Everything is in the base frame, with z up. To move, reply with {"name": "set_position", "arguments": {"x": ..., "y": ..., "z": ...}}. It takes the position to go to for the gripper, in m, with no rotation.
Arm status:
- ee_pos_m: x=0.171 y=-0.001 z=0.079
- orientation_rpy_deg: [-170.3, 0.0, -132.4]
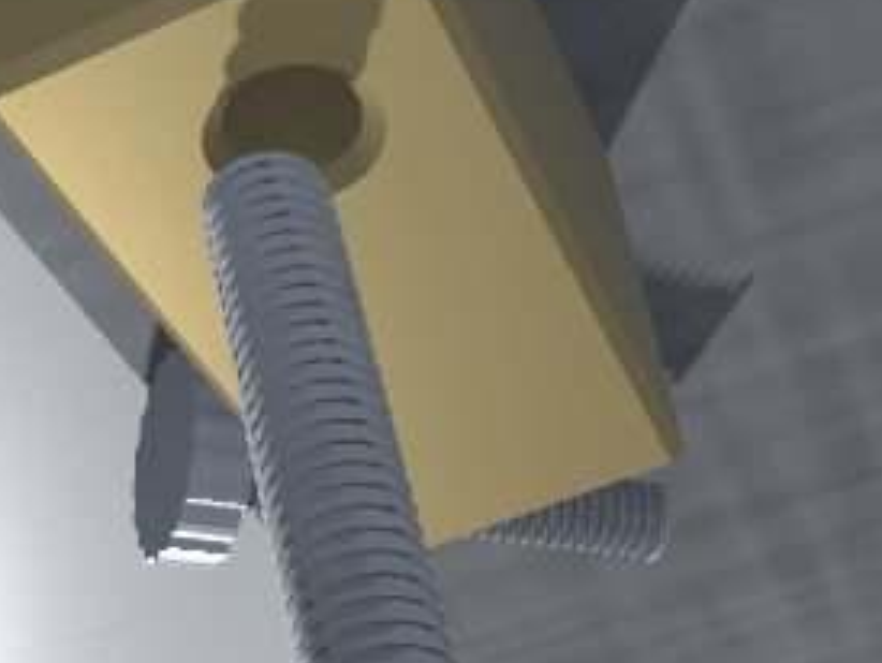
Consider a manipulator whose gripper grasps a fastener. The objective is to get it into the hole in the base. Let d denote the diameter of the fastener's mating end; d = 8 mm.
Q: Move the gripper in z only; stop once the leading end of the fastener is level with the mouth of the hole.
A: {"name": "set_position", "arguments": {"x": 0.171, "y": -0.001, "z": 0.077}}
